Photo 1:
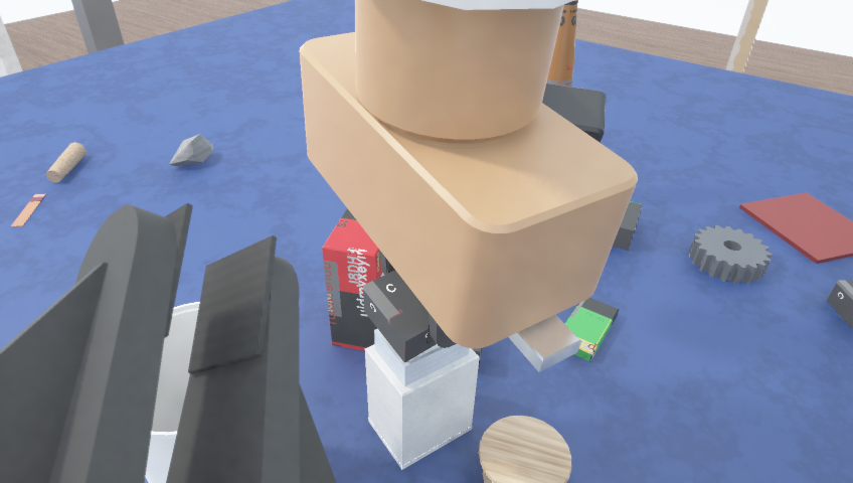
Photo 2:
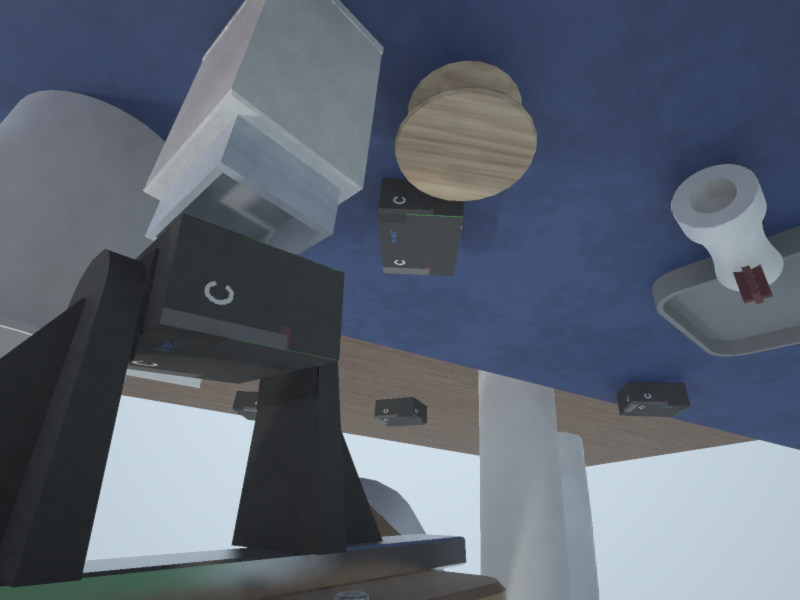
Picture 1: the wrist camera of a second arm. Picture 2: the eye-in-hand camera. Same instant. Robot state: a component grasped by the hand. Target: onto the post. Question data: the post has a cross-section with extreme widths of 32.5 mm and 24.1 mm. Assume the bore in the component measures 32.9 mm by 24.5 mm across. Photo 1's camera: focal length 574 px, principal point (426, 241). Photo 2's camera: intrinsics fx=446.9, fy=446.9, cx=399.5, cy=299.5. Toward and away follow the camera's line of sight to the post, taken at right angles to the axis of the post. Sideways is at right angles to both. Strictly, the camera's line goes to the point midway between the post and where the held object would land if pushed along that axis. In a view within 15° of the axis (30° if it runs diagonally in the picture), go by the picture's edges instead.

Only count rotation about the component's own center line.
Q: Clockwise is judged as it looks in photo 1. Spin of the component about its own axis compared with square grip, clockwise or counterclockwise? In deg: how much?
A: Counterclockwise, 4 degrees
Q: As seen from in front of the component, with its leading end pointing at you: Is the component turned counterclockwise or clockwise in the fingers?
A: Clockwise
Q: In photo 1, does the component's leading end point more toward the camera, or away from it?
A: Away
